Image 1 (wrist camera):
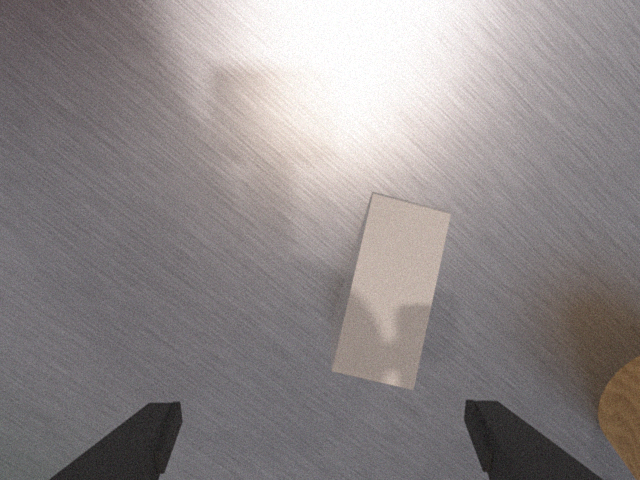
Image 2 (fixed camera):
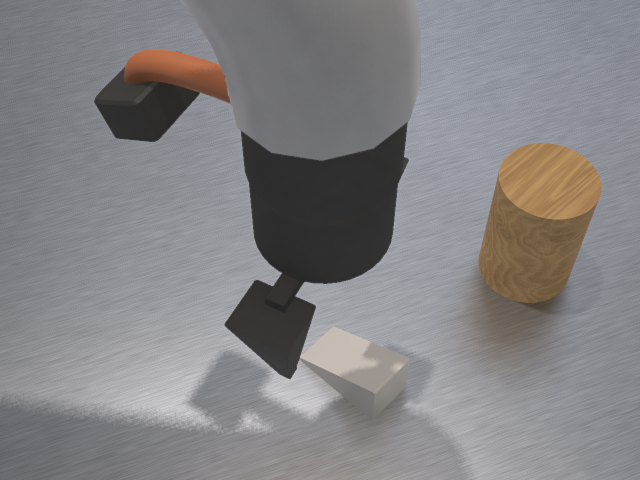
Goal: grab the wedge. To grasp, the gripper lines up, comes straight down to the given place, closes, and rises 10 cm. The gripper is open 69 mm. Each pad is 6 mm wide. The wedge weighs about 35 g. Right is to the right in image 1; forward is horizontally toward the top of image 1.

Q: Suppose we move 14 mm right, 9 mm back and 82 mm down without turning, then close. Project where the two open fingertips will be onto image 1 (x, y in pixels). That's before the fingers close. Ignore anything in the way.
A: [268, 293] and [444, 292]

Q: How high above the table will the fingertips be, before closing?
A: 17 mm

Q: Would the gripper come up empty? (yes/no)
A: no

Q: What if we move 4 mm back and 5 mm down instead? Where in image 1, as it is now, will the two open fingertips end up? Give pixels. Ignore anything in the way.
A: [187, 410] and [458, 409]

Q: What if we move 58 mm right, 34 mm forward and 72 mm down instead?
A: [390, 195] and [589, 194]

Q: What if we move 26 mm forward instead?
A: [169, 317] and [472, 315]

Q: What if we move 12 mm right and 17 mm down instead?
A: [240, 371] and [493, 369]

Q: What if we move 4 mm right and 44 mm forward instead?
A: [180, 244] and [500, 242]

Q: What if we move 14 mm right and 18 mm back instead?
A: [242, 468] and [511, 466]
